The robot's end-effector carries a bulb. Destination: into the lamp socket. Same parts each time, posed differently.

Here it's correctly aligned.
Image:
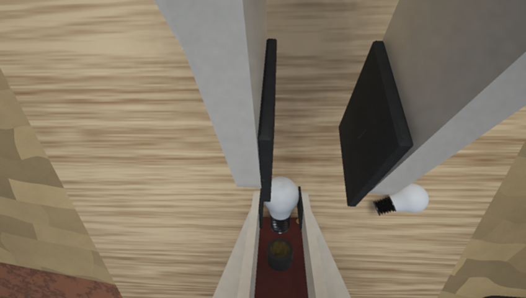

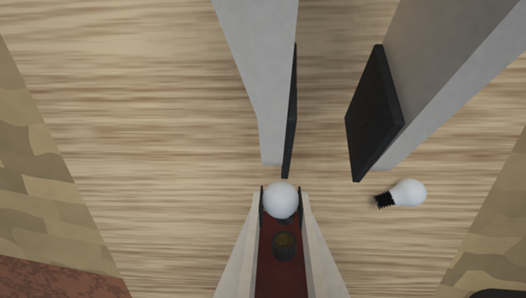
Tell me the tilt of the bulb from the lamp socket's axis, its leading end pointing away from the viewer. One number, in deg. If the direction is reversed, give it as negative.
22
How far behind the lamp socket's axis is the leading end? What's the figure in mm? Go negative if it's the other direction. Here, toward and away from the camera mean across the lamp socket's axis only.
0
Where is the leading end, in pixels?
(285, 217)
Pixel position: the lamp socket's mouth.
(284, 240)
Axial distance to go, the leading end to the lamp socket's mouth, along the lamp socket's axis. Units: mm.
22 mm

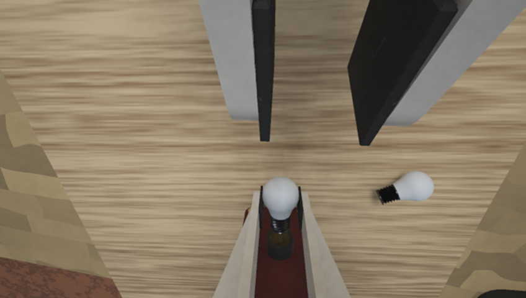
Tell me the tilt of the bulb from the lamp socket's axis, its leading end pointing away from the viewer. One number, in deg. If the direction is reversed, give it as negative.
-1
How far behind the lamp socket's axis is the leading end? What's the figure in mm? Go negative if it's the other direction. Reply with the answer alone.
0
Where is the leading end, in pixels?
(280, 227)
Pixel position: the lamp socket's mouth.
(279, 237)
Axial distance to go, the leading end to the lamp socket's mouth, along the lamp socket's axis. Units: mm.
9 mm

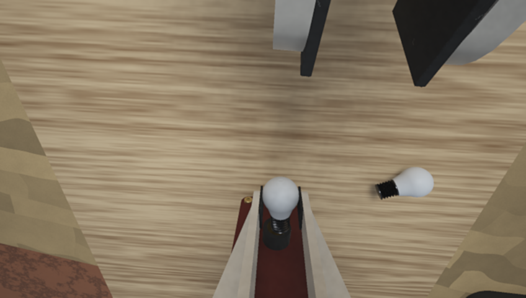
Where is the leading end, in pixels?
(280, 226)
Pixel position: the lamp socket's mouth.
(277, 227)
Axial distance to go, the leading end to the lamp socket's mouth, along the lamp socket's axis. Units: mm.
0 mm

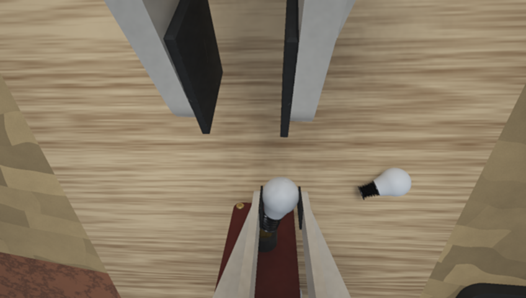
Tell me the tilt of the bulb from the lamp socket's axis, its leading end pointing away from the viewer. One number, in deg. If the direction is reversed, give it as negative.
1
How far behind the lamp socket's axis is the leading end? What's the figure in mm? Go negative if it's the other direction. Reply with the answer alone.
-8
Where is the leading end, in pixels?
(268, 225)
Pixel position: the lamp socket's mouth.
(264, 230)
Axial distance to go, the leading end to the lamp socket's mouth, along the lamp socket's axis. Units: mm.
13 mm

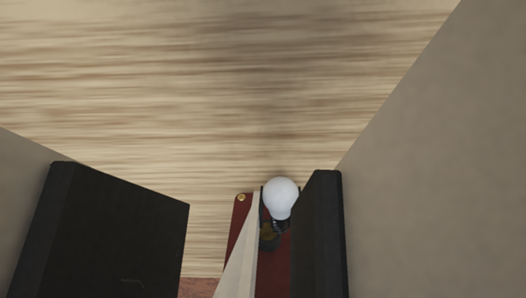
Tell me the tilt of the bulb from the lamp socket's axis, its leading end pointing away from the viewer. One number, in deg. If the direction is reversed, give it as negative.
-12
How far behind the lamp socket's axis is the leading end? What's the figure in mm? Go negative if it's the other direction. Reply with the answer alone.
-1
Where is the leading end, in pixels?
(280, 226)
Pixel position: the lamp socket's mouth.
(267, 231)
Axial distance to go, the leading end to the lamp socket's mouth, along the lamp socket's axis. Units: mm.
5 mm

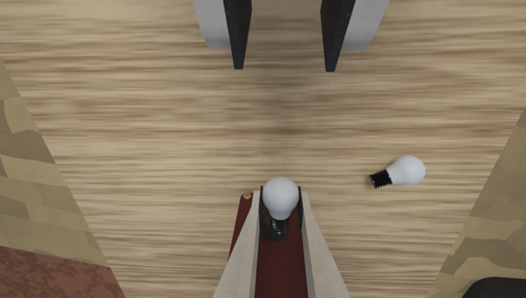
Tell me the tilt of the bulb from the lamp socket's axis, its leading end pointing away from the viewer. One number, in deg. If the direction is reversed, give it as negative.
0
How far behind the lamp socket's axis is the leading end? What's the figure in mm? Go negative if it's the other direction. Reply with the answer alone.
-7
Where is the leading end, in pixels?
(279, 226)
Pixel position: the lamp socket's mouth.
(273, 219)
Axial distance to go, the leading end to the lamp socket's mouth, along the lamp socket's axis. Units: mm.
1 mm

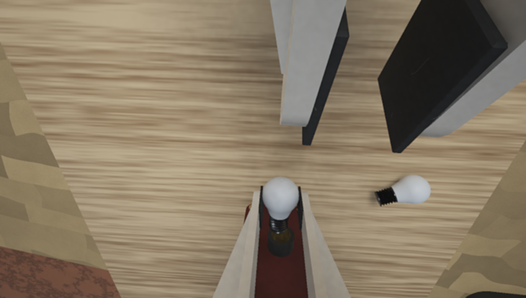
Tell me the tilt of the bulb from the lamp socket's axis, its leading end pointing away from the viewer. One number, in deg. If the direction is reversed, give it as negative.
0
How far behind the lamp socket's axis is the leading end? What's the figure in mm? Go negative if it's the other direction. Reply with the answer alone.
-3
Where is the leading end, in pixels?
(278, 226)
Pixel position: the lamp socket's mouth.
(281, 234)
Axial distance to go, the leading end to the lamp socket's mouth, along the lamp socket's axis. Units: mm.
11 mm
